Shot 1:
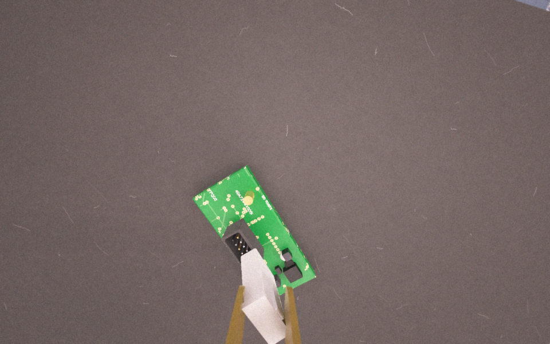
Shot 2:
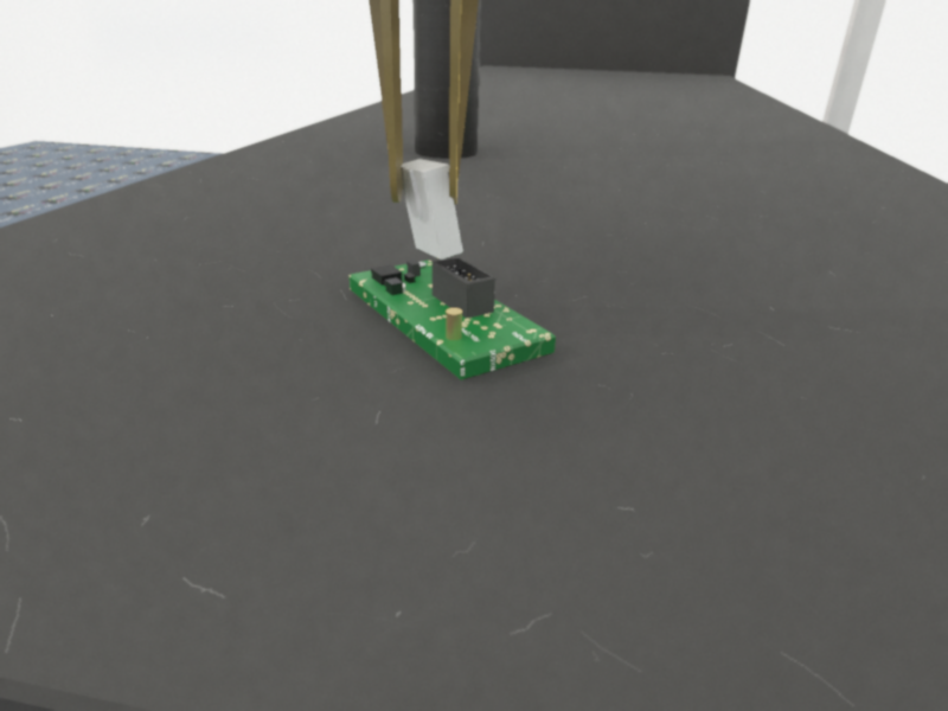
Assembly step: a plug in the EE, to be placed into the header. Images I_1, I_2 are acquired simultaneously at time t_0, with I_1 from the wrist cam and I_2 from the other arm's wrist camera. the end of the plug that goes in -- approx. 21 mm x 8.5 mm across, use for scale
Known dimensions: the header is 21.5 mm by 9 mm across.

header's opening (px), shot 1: (242, 251)
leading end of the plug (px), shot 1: (257, 266)
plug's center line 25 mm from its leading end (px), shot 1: (266, 312)
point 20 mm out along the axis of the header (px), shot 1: (235, 281)
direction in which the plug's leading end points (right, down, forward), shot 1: [-0.21, -0.24, 0.95]
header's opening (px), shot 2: (462, 269)
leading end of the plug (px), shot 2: (438, 250)
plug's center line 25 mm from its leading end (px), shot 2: (423, 176)
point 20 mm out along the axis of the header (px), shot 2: (463, 210)
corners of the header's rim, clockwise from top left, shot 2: (435, 261), (457, 257), (491, 276), (468, 281)
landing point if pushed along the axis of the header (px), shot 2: (438, 263)
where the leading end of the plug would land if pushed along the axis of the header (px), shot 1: (258, 260)

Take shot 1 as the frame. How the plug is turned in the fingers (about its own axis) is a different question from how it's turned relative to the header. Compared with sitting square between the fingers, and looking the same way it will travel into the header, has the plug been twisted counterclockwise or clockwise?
counterclockwise

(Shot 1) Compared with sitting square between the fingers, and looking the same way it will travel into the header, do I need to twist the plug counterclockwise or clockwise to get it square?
clockwise

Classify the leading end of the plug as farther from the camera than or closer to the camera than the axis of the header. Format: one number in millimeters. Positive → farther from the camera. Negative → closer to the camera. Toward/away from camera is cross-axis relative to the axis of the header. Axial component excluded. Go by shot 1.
3.9

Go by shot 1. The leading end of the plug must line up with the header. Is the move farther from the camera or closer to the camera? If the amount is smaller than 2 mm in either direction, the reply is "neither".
closer

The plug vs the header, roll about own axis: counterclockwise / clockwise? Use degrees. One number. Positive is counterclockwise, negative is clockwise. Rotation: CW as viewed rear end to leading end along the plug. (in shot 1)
-3.9

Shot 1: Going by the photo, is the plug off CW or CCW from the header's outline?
It's off 3.9° CW.

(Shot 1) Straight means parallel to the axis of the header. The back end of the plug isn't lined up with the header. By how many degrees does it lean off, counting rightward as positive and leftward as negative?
+11.2°

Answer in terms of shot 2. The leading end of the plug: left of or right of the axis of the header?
left

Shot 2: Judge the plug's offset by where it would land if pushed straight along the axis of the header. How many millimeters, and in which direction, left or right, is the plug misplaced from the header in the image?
8.2 mm, left

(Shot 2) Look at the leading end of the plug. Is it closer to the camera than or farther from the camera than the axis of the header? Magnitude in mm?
farther, 5.2 mm
